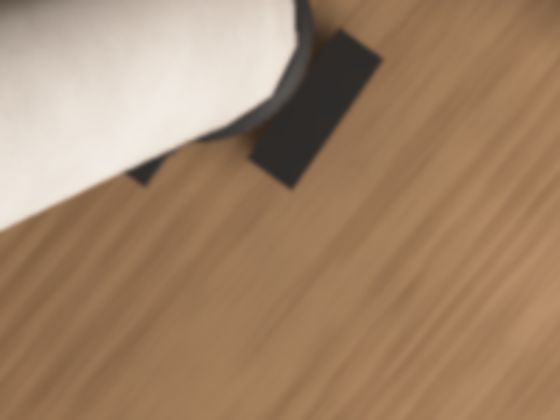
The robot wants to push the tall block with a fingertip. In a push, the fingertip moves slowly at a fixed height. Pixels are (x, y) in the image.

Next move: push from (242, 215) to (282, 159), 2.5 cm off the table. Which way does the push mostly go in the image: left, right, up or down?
up

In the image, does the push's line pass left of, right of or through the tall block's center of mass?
Through it

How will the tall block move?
It slides along with almost no turn.
